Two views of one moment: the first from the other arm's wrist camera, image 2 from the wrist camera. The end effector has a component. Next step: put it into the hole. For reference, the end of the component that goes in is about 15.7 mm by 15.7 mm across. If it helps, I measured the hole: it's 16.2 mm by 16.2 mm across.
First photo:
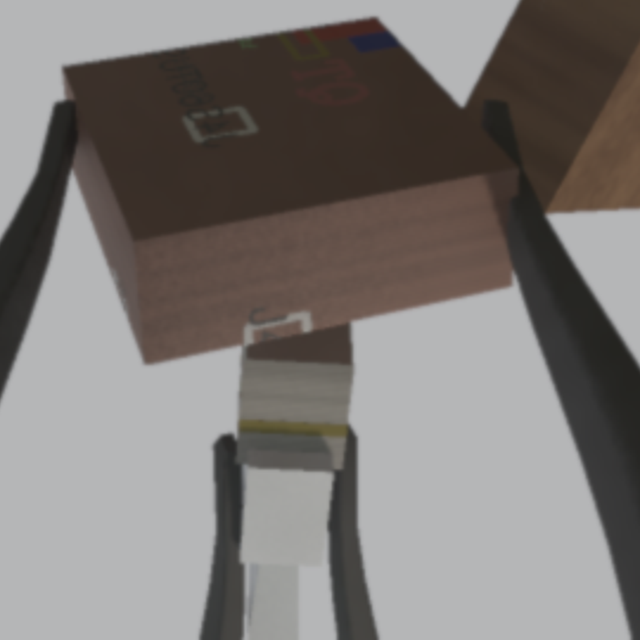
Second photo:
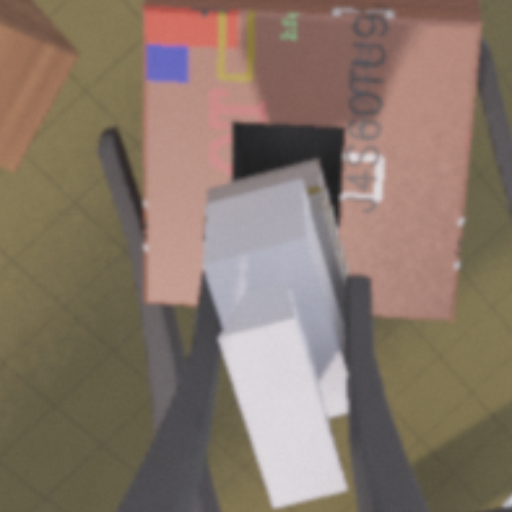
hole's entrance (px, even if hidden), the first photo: x=295, y=228
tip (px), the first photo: x=298, y=327
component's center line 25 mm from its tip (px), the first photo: x=286, y=452
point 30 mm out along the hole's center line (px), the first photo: x=300, y=399
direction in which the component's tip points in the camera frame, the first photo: [0.07, -0.86, -0.50]
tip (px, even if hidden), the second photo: x=277, y=223
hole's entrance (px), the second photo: x=286, y=175
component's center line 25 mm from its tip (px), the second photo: x=280, y=297
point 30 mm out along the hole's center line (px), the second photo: x=273, y=272
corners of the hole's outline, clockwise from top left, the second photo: x=233, y=123, x=343, y=128, x=338, y=226, x=231, y=220
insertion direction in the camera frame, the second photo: [0.08, -0.44, 0.89]
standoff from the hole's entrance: 18 mm
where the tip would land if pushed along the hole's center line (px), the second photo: x=285, y=169
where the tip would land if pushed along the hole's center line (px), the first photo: x=295, y=223
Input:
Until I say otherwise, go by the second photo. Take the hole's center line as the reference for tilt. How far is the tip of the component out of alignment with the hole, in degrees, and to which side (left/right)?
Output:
3.7 degrees, left
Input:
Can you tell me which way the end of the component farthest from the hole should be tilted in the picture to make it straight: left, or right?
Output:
Left
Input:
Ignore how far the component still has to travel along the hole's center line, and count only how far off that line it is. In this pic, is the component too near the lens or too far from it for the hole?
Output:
Too near
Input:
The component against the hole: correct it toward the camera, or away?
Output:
away
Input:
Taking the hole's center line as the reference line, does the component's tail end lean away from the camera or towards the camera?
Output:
towards
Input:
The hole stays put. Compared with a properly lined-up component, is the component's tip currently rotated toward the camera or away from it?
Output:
The tip is rotated 5.9° away from the camera.
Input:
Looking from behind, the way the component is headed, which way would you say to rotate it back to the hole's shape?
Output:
Clockwise.
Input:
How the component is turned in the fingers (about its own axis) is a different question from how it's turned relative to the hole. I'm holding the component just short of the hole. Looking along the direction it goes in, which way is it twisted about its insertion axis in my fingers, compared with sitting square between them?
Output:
Counterclockwise
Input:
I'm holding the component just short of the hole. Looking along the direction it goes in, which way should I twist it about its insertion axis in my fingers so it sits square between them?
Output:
Clockwise
